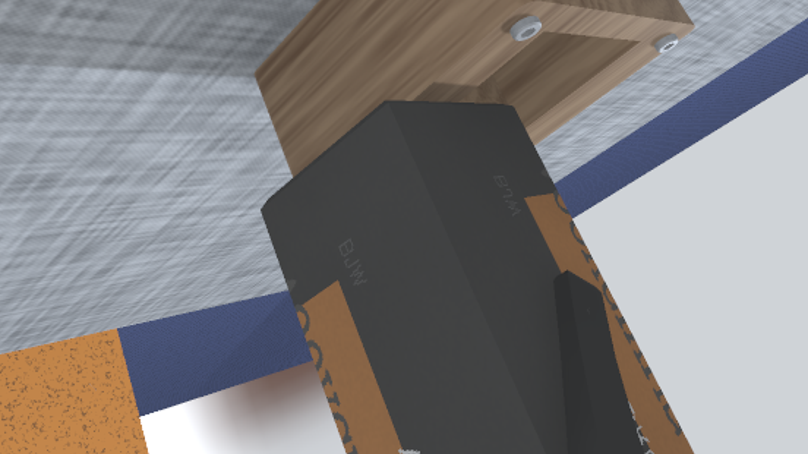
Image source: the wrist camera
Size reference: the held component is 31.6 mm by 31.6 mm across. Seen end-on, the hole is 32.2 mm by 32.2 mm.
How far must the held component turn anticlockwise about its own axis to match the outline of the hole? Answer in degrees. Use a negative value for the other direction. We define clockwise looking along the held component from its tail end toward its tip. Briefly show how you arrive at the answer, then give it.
Across its tip, its midline runs from [335, 192] to [449, 102]
Matched to the hole, that would run from [339, 191] to [445, 102]
So it's rolled about 3° clockwise
Answer: 3
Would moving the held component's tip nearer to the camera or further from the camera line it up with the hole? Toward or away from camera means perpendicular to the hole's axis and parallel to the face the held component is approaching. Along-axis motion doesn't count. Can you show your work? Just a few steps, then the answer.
Tip at [389, 149], hole at [531, 88]
Gap along the axis ≈ 2.4 mm
Pushed straight in, it lands at [383, 137]
Its miss has a component of 21.5 px nearer to the camera
Scale that way ≈ 1.88 px/mm
Offset = 21.5 / 1.88 = 11.4 mm
Answer: Further
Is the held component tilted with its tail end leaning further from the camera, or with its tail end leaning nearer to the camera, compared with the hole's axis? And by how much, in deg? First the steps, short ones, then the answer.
If it were straight, the held component would be seen about 71° from end-on
It's seen about 71° from end-on
Its tail end leans 71 - 71 = 0°
Answer: 0°
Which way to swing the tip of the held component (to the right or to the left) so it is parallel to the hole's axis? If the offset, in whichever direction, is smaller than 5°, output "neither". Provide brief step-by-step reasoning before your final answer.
Tip at [389, 149]
30 mm back along its center line: [465, 324]
If it were straight, that would be at [465, 324]
The difference has a component of 0.0 px to the left
At about 6.71 px/mm, that's 0.0 / 6.71 = 0.0 mm
Its tail end leans asin(0.0 / 30) = 0° that way
Answer: neither
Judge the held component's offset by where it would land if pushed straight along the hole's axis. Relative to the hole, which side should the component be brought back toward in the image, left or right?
Right
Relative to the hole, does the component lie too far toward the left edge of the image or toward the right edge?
It lies too far toward the left edge.
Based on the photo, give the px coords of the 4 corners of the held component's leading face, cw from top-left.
[268, 198], [385, 100], [501, 103], [392, 186]
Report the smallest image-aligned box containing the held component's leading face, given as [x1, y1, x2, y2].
[268, 100, 501, 198]
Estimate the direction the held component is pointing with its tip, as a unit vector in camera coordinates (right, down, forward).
[-0.42, -0.83, 0.38]
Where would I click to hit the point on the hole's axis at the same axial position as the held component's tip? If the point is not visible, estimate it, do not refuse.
[537, 99]
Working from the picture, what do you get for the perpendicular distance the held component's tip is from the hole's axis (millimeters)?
28.9 mm
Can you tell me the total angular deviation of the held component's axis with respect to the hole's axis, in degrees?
0°
